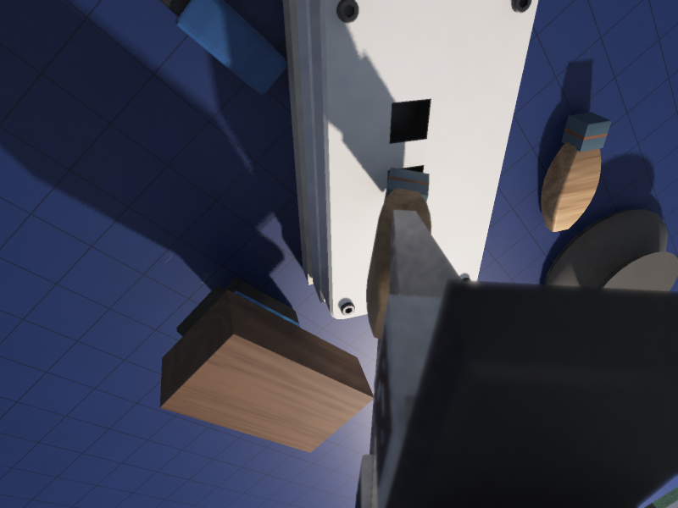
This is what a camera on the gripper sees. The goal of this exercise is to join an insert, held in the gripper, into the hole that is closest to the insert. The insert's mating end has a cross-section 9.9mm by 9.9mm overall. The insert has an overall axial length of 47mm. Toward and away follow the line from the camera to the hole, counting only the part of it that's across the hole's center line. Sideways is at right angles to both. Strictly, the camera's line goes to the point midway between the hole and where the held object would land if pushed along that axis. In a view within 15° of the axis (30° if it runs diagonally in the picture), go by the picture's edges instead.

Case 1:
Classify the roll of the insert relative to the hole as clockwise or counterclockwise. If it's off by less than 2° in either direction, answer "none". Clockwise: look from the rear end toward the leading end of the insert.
clockwise
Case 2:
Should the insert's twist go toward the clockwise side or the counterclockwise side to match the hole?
counterclockwise
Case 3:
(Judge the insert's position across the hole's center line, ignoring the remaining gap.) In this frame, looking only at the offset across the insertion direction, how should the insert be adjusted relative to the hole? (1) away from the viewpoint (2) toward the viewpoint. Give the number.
1
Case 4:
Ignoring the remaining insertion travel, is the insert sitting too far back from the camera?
No.
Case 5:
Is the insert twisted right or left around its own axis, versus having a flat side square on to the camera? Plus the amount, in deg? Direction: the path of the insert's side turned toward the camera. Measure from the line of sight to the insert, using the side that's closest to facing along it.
right, 4.9°
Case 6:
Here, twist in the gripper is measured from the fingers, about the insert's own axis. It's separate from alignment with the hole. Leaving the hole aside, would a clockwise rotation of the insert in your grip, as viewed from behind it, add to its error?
Yes
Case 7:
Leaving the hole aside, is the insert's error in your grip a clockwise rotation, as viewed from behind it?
Yes
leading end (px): [406, 185]
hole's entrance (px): [404, 185]
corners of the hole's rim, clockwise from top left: [387, 170], [424, 164], [420, 198], [386, 204]
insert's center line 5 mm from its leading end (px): [405, 196]
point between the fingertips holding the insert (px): [396, 257]
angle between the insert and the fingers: 8.5°
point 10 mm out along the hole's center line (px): [420, 202]
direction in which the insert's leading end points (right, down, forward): [0.18, -0.65, 0.74]
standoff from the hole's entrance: 3.4 mm
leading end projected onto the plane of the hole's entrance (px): [401, 180]
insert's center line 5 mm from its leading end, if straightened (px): [414, 194]
